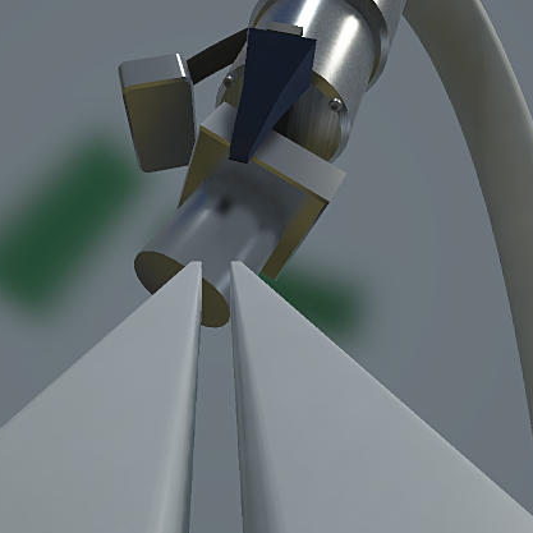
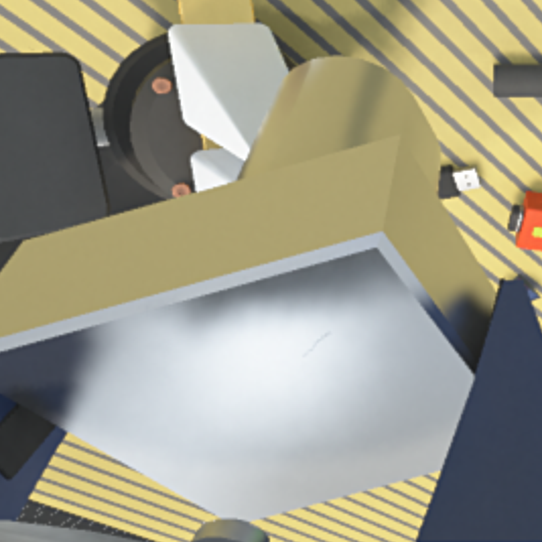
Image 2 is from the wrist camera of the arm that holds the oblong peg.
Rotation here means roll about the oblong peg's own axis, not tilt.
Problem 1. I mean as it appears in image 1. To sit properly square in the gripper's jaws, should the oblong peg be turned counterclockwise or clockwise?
Counterclockwise
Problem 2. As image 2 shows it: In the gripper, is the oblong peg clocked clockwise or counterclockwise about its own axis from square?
Counterclockwise
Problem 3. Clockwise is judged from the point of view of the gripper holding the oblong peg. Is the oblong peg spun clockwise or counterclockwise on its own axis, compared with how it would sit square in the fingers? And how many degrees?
Counterclockwise, 14°
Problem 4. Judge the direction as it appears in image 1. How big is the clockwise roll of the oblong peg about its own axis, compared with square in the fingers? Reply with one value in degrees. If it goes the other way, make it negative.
14
